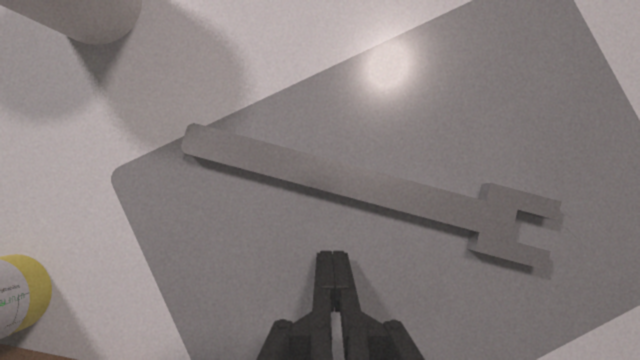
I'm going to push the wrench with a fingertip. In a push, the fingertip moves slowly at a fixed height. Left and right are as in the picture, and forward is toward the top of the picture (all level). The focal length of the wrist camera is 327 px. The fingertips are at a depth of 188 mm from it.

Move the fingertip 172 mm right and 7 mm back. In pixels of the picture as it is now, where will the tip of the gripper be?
[627, 273]

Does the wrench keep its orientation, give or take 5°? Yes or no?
Yes
